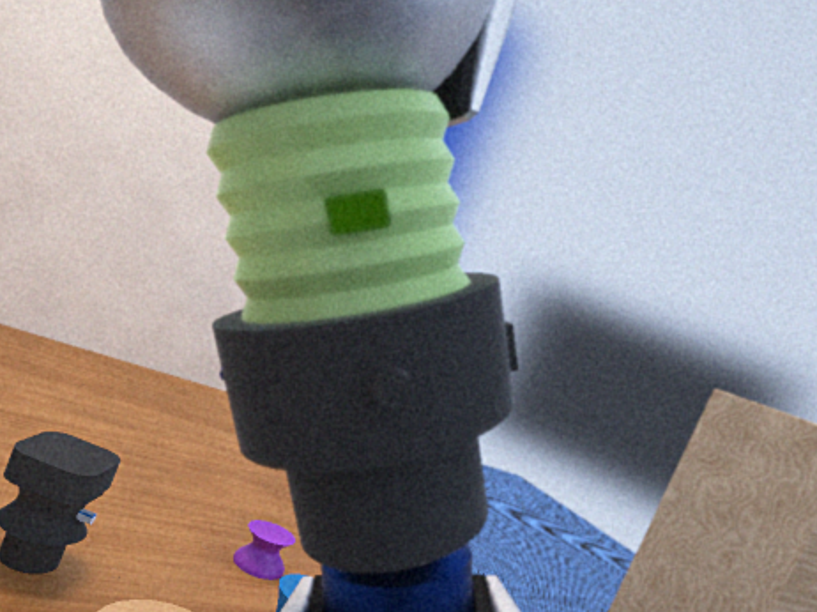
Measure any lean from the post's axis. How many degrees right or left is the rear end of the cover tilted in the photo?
6.3° left.
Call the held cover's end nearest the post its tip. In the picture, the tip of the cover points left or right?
right
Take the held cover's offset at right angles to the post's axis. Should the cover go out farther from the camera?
Yes
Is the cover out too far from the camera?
No
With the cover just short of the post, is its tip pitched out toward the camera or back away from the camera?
Back away from the camera
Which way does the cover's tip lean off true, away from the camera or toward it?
Away
